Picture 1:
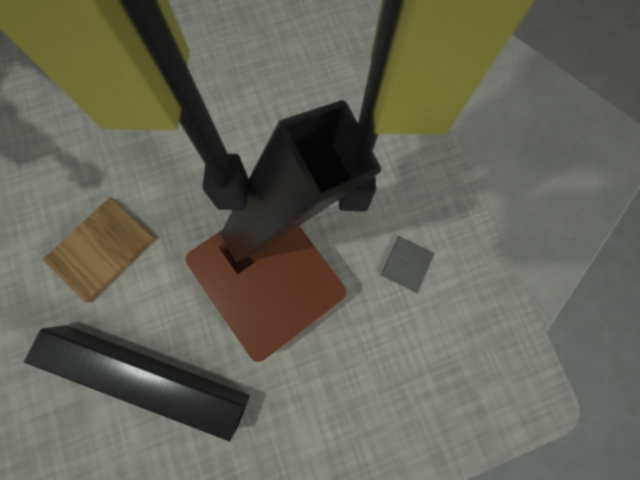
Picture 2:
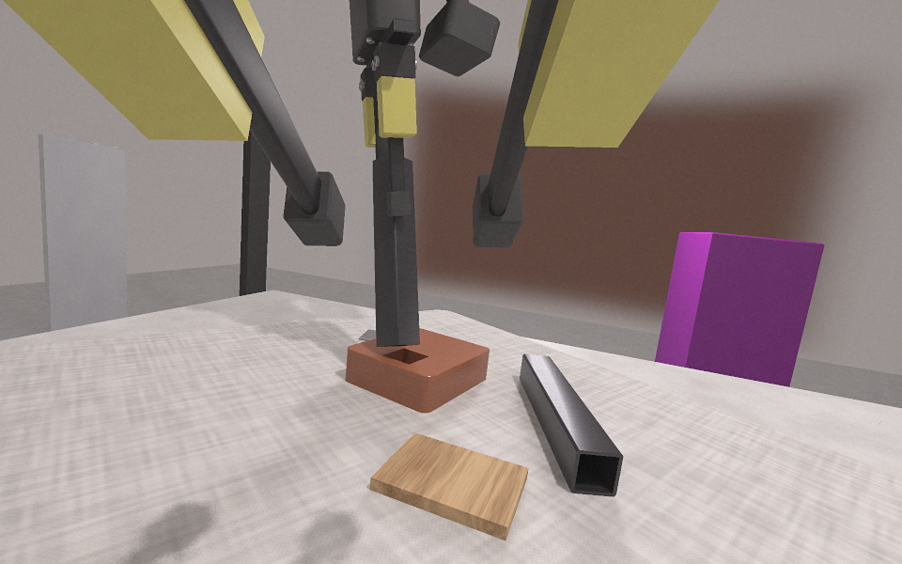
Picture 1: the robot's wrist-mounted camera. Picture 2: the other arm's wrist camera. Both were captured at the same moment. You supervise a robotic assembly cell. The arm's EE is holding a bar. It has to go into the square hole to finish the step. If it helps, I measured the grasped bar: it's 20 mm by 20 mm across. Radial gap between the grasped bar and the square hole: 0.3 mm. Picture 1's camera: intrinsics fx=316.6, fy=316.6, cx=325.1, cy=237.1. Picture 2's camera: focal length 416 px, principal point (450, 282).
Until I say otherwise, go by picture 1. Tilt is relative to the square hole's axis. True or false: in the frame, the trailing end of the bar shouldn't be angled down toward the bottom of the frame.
False
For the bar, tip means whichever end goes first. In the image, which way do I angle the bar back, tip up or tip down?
Tip up
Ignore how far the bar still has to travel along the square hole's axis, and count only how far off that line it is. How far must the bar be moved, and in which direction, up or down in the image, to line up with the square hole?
5.2 mm down
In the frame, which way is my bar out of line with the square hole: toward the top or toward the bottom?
top
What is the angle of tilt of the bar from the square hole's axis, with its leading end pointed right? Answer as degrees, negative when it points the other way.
-21.3
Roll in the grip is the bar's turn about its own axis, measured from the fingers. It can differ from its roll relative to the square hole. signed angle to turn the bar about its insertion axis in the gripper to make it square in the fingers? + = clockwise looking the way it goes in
+30.9°
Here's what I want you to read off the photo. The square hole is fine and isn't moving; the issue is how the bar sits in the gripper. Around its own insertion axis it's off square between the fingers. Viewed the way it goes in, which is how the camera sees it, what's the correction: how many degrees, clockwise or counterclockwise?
30.9 degrees clockwise
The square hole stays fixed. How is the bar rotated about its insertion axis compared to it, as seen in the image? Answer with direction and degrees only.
clockwise 6.0 degrees
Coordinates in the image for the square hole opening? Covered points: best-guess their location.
(242, 250)
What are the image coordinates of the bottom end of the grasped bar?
(243, 240)
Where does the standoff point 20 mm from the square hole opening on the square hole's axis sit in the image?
(233, 245)
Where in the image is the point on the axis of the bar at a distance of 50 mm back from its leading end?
(262, 220)
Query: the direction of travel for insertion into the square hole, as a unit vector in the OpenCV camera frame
[-0.04, 0.17, 0.98]
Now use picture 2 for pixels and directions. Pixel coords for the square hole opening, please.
(406, 355)
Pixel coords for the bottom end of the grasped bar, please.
(398, 345)
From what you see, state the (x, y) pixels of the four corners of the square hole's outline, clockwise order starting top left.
(382, 355), (403, 348), (429, 356), (409, 364)
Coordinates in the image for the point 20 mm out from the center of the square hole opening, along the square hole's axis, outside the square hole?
(409, 324)
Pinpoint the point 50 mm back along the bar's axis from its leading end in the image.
(395, 267)
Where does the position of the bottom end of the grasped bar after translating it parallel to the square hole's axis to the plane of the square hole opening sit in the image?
(397, 355)
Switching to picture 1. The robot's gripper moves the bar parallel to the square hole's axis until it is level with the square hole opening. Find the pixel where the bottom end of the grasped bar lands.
(245, 241)
